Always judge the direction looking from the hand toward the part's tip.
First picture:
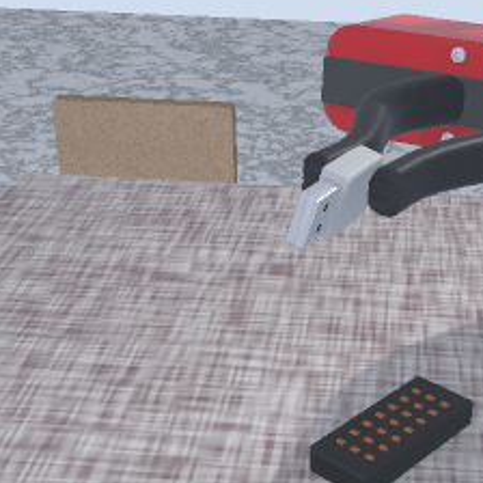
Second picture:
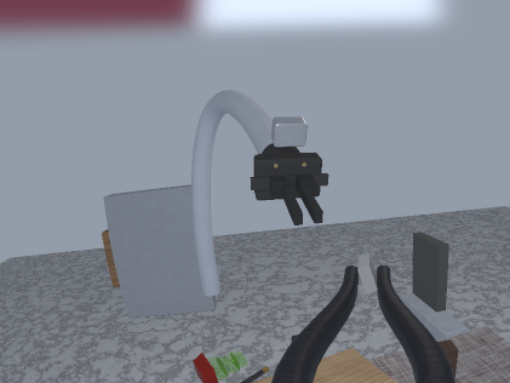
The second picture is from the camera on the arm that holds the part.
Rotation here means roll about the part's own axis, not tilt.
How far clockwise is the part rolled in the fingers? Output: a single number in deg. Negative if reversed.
-16
